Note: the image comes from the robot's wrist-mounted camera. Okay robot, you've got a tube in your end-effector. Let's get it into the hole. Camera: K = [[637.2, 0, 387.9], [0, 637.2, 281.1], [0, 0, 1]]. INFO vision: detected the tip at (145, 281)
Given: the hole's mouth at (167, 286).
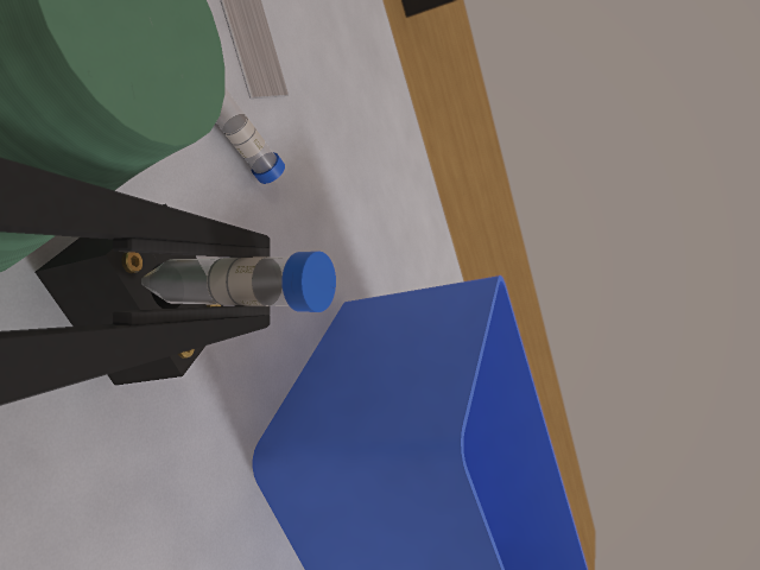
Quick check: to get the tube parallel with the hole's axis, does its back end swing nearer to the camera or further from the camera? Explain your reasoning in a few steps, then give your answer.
If it were straight, the tube would be seen about 47° from end-on
It's seen about 41° from end-on
Its back end leans 47 - 41 = 6° nearer to the camera, so its tip points further from the camera
Final answer: further
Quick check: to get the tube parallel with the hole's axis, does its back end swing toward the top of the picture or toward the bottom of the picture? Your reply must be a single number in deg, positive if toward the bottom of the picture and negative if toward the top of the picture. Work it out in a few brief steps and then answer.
Tip at (145, 281)
50 mm back along its center line: (309, 281)
If it were straight, that would be at (317, 244)
The difference has a component of 34.2 px toward the bottom of the picture
At about 4.58 px/mm, that's 34.2 / 4.58 = 7.5 mm
Its back end leans asin(7.5 / 50) = 9° that way, so its tip points toward the top of the picture
Final answer: -9
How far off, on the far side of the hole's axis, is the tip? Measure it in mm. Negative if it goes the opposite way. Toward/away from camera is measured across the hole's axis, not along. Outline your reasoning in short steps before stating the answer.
Tip at (145, 281), hole at (167, 286)
Gap along the axis ≈ 2.8 mm
Pushed straight in, it lands at (136, 283)
Its miss has a component of 28.9 px nearer to the camera
Scale that way ≈ 2.74 px/mm
Offset = 28.9 / 2.74 = 10.5 mm
Final answer: -10.5
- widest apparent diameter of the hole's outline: 49 px
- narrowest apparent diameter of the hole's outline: 34 px
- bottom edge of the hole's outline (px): (172, 310)
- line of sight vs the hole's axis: 49°
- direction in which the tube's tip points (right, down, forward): [-0.88, 0.00, 0.47]
